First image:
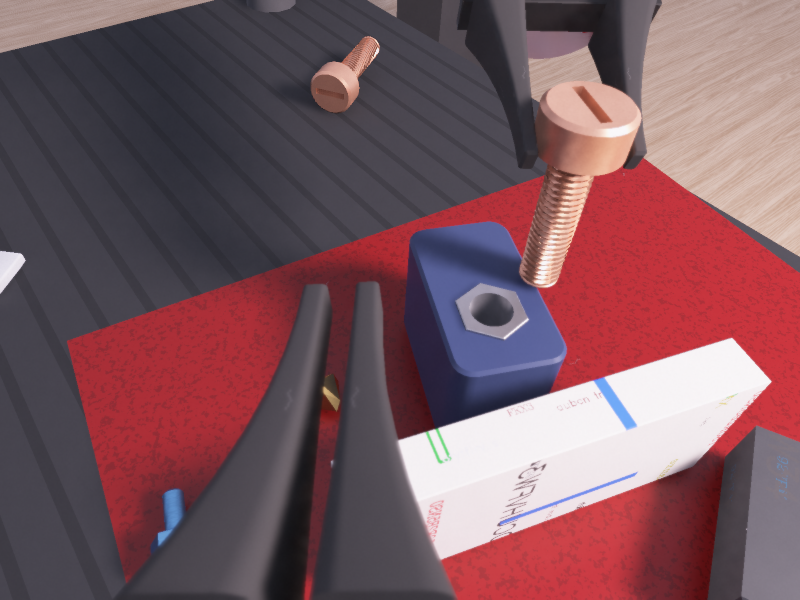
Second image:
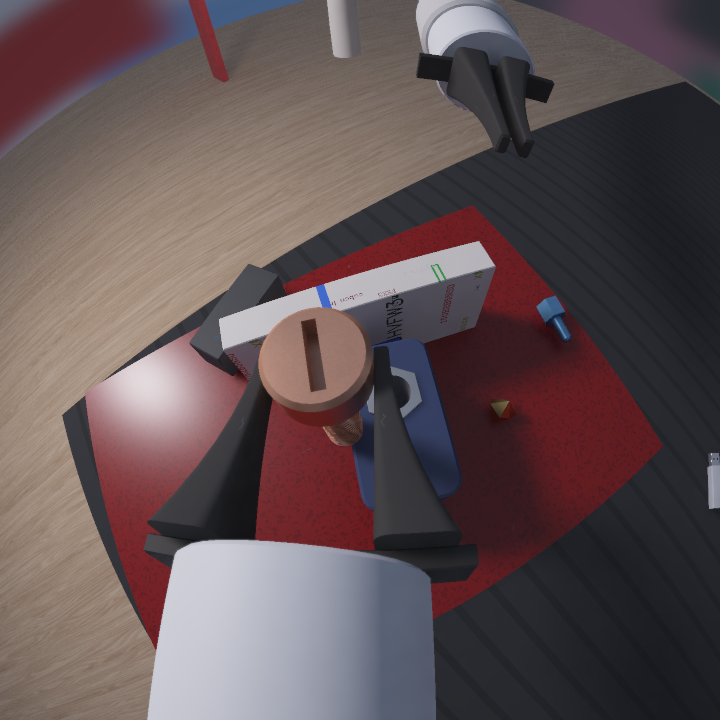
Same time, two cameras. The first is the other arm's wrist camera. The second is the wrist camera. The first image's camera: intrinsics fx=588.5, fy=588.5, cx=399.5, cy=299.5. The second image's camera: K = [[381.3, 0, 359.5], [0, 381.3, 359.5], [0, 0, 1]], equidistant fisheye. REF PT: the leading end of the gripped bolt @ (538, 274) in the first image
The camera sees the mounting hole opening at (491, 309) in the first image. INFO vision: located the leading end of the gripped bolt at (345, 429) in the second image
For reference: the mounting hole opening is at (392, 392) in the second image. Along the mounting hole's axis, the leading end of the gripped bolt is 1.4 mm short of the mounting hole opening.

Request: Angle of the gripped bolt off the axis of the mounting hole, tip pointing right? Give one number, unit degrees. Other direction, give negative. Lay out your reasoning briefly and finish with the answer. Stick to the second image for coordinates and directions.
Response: Tip at (345, 429)
50 mm back along its center line: (332, 398)
If it were straight, that would be at (332, 398)
The difference has a component of 0.0 px left
At about 2.36 px/mm, that's 0.0 / 2.36 = 0.0 mm
Its rear end leans asin(0.0 / 50) = 0° that way
Answer: 0
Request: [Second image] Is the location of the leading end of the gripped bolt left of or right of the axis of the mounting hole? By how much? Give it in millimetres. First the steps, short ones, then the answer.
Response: Tip at (345, 429), mounting hole at (392, 392)
Gap along the axis ≈ 1.4 mm
Pushed straight in, it lands at (345, 430)
Its miss has a component of 52.7 px left
Scale that way ≈ 1.8 px/mm
Offset = 52.7 / 1.8 = 29.3 mm
Answer: Left, 29.3 mm
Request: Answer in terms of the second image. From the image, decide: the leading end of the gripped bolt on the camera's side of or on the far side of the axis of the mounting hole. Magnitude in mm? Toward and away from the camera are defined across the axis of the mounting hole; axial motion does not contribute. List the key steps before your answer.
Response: The second image: tip at (345, 429), mounting hole at (392, 392)
The first image: tip at (538, 274), mounting hole at (491, 309)
Let g be the gap along the axis, d the offset away from the second image's camera, and s the offset to the right in the second image
s ≈ -29.2 mm
In the second image it looks -20.5 mm out along the axis: 0.35 g + 0.92 d + 0.18 s = -20.5
In the first image it looks 22.3 mm out along the axis: 0.67 g - 0.66 d - 0.34 s = 22.3
Solving: g = 1.6 mm, d = -17.2 mm
Answer: Camera's side, 17.2 mm
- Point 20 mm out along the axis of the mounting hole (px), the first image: (498, 280)
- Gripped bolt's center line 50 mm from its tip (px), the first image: (563, 194)
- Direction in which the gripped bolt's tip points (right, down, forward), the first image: [-0.04, 0.66, 0.75]
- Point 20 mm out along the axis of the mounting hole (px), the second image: (392, 378)
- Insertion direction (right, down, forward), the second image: [0.08, 0.43, 0.90]
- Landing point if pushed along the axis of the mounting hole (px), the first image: (537, 276)
